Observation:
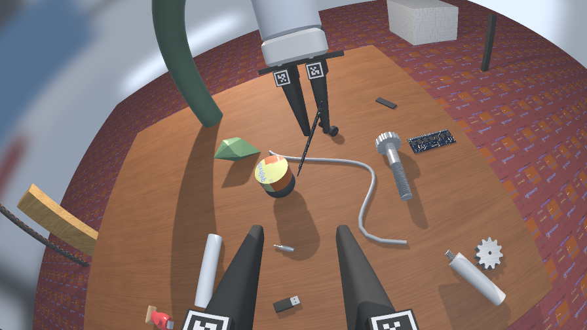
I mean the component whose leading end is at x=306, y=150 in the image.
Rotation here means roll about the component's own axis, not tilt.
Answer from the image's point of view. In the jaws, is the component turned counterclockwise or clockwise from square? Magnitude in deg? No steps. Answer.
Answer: Clockwise, 29.8°
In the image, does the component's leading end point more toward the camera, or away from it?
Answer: Toward
